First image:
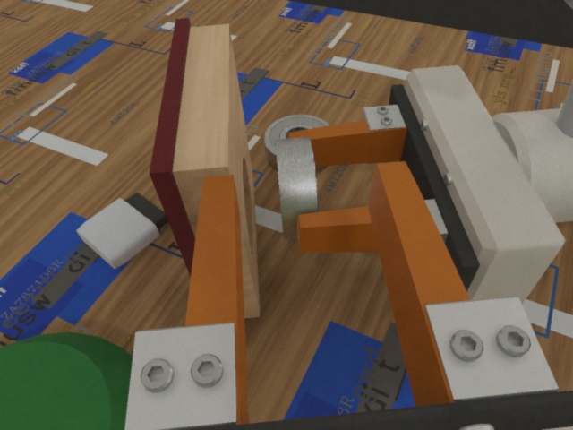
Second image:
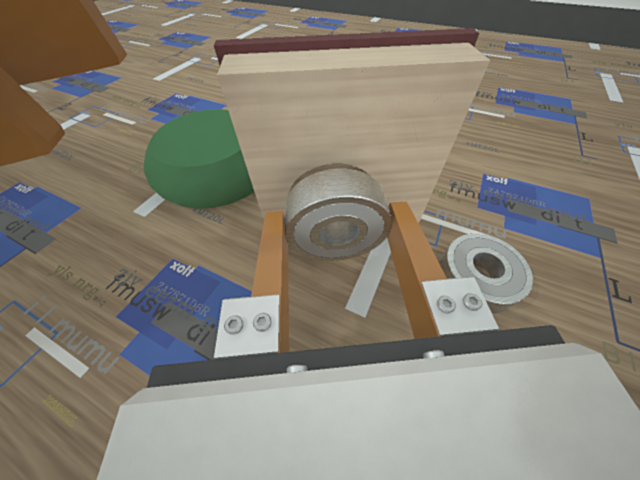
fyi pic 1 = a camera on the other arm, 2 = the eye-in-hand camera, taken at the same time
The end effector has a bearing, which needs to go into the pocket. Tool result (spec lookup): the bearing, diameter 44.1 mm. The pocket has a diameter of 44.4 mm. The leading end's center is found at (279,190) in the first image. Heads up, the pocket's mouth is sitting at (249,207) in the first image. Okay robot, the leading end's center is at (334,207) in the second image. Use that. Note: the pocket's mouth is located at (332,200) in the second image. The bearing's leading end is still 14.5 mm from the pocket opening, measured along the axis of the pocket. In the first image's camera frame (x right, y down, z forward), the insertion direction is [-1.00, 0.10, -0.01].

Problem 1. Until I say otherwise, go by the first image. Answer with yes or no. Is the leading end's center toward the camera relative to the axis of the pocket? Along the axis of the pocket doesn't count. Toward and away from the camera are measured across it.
Yes
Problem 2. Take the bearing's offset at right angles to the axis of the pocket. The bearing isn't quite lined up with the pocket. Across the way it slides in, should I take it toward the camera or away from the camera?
away
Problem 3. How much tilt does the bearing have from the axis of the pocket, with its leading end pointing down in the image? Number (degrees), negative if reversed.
-1
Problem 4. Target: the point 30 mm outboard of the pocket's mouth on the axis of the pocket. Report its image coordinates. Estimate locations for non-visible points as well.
(314,201)
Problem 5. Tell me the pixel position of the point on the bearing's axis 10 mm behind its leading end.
(302,188)
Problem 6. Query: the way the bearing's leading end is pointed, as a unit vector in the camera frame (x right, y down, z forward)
[-1.00, 0.09, -0.01]
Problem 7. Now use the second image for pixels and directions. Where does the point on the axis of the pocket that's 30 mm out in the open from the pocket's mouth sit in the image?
(340,248)
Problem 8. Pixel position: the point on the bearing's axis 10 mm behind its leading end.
(337,225)
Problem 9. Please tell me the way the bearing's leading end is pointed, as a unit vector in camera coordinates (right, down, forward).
[-0.09, -0.80, 0.59]
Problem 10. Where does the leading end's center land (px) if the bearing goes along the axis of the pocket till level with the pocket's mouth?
(331,185)
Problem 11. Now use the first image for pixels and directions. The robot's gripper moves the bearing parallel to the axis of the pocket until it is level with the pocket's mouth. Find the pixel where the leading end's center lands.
(246,193)
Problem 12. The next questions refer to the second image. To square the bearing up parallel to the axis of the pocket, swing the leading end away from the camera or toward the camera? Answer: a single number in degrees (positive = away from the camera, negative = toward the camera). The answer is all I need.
1
